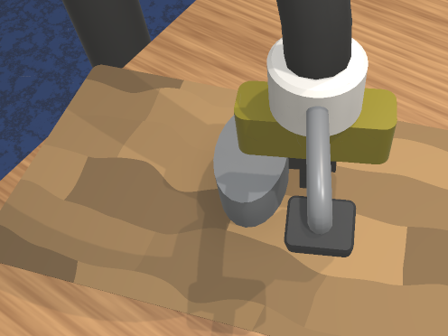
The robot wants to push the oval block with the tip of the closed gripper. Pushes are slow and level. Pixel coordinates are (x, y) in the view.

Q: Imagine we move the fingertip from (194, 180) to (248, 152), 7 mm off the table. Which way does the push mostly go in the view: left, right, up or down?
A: right

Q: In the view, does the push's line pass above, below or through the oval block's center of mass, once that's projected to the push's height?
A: Above it

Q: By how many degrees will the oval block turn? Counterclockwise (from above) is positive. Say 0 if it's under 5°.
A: -27
